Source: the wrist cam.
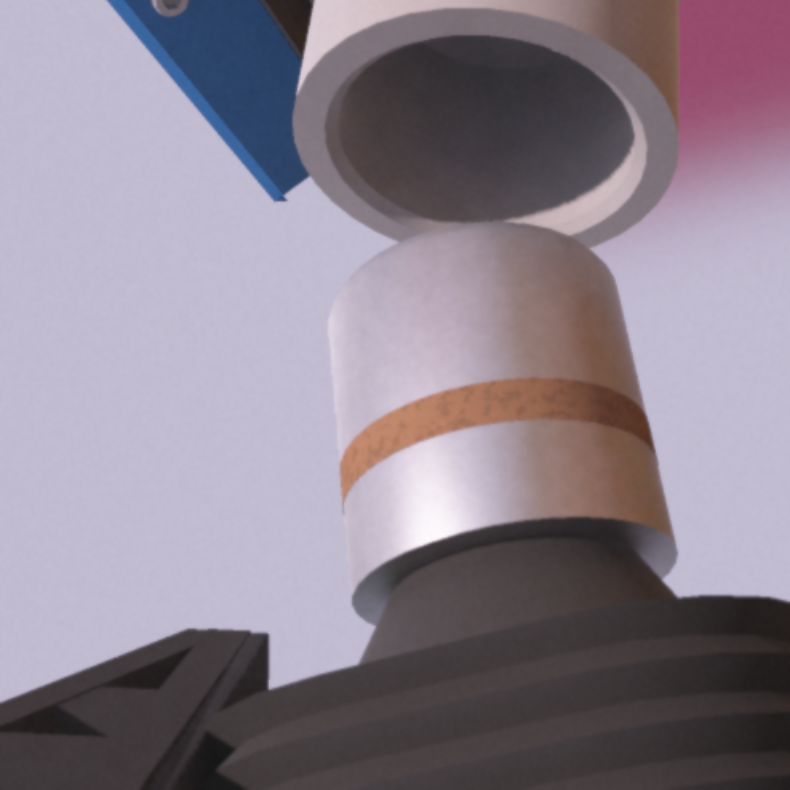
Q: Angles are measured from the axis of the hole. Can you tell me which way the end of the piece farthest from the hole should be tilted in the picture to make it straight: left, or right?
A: Left

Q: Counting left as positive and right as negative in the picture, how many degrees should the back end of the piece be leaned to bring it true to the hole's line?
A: 11.9°

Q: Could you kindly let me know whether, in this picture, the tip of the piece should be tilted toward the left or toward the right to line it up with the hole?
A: The tip should be tilted toward the right.

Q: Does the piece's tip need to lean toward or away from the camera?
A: It needs to lean toward the camera.

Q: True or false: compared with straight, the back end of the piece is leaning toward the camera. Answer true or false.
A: true

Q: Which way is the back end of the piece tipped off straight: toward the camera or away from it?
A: The back end is tipped toward the camera.

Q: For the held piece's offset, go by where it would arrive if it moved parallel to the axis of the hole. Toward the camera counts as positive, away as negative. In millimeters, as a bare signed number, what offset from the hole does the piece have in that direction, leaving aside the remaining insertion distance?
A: -4

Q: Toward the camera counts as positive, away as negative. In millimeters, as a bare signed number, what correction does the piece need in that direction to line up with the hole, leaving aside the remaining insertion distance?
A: 4

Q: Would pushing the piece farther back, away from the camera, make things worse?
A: Yes
